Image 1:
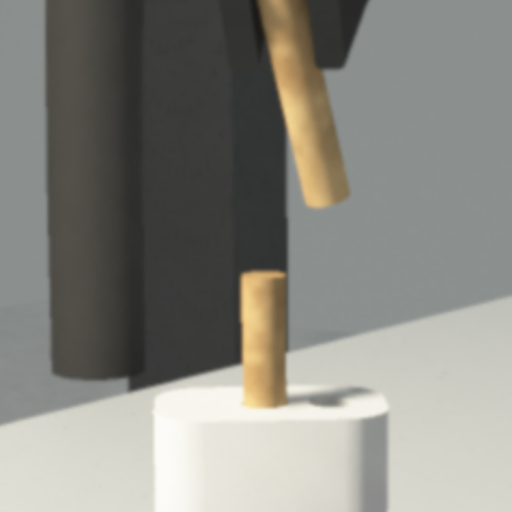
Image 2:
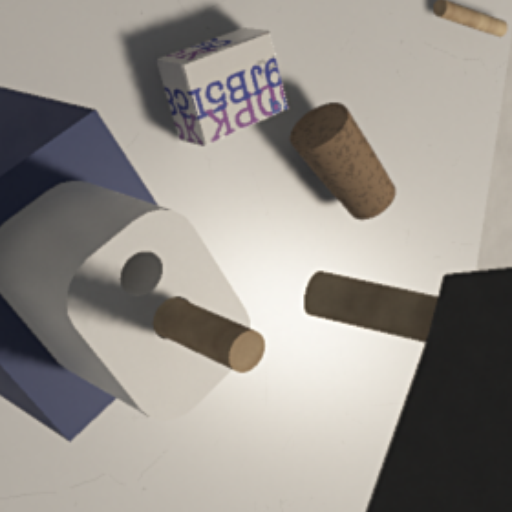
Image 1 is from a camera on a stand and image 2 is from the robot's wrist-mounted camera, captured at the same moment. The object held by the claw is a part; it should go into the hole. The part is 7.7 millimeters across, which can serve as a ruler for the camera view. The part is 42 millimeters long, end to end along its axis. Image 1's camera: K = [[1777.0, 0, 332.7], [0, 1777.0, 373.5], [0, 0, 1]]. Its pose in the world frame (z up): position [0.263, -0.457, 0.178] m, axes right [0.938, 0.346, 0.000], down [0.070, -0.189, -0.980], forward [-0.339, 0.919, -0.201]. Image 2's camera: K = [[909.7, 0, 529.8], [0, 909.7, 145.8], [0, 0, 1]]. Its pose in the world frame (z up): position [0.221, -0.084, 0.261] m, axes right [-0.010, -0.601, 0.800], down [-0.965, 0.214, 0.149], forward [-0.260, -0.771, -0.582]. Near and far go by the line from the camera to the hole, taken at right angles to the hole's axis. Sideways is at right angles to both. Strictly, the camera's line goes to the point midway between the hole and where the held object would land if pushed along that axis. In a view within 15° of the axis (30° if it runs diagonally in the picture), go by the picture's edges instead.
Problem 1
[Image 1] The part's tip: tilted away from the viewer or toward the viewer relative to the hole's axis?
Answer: away
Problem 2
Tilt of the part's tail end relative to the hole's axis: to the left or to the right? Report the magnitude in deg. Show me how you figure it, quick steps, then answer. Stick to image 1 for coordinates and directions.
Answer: Tip at x=327, y=197
30 mm back along its center line: x=289, y=29
If it were straight, that would be at x=327, y=16
The difference has a component of 38.2 px to the left
At about 6.11 px/mm, that's 38.2 / 6.11 = 6.3 mm
Its tail end leans asin(6.3 / 30) = 12° that way, so its tip points to the right
So: left, 12°
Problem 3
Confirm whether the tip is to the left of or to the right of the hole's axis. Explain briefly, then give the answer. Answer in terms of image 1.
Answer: Tip at x=327, y=197, hole at x=332, y=402
Gap along the axis ≈ 37.8 mm
Pushed straight in, it lands at x=328, y=414
Its miss has a component of 4.7 px to the left
Scale that way ≈ 5.67 px/mm
Offset = 4.7 / 5.67 = 0.8 mm
So: left
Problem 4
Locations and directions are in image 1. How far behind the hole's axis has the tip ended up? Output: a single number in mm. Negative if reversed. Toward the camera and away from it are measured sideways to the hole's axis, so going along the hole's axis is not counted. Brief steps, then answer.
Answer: Image 1: tip at x=327, y=197, hole at x=332, y=402
Image 2: tip at x=315, y=292, hole at x=142, y=273
Let g be the gap along the axis, d the offset away from image 1's camera, and s the offset to the right in image 1
s ≈ -0.8 mm
In image 1 it looks 34.8 mm out along the axis: 0.98 g + 0.22 d = 34.8
In image 2 it looks -7.9 mm across the axis (down is positive): 0.86 d - 0.51 s = -7.9
Solving: g = 37.7 mm, d = -9.7 mm
So: -9.7
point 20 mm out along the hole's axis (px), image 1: x=332, y=292
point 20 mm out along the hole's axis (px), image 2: x=205, y=300
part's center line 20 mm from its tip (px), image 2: x=424, y=317
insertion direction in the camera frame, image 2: [-0.80, -0.15, 0.58]
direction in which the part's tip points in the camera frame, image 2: [-0.95, -0.16, 0.26]
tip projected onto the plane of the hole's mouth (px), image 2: x=185, y=245
